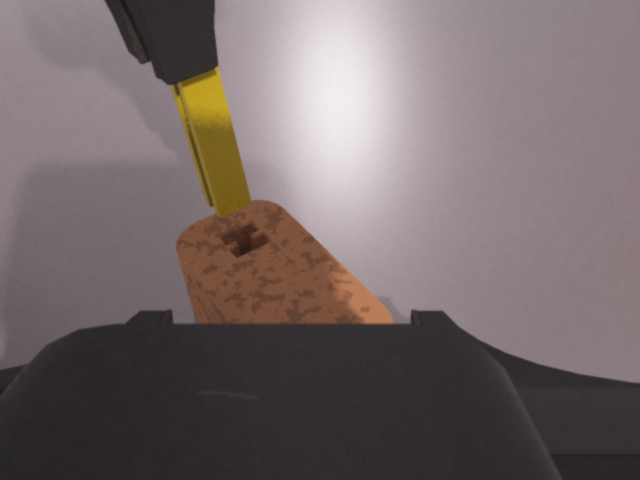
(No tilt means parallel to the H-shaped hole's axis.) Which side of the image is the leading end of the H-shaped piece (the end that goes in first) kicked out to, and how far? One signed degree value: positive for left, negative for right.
-4.1°
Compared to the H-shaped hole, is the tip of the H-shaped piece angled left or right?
Right.
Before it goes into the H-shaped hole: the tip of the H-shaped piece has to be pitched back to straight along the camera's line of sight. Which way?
Away from the lens
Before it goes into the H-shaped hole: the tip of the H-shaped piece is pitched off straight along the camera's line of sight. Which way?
Toward the lens
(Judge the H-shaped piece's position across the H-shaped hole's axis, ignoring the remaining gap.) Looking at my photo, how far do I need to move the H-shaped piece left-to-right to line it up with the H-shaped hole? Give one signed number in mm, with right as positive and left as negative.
+1.8 mm
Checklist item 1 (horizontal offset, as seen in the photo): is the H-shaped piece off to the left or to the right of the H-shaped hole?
Left
